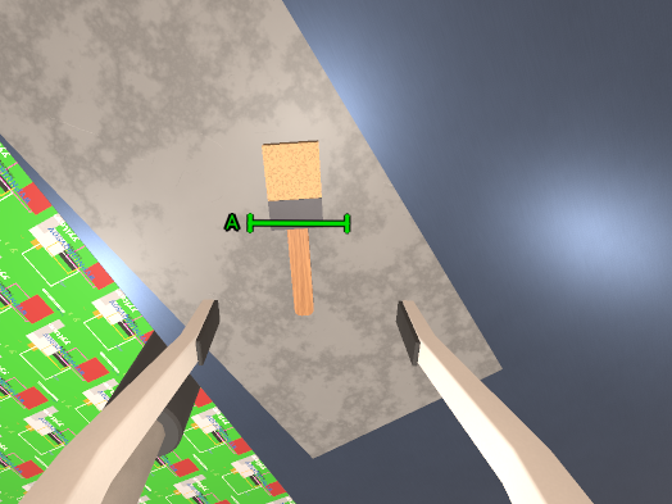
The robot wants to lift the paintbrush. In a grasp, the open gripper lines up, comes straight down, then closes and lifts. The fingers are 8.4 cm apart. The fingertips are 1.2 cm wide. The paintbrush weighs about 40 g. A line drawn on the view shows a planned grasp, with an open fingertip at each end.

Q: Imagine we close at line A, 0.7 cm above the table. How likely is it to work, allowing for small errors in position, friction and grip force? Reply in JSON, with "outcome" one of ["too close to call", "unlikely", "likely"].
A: {"outcome": "likely"}
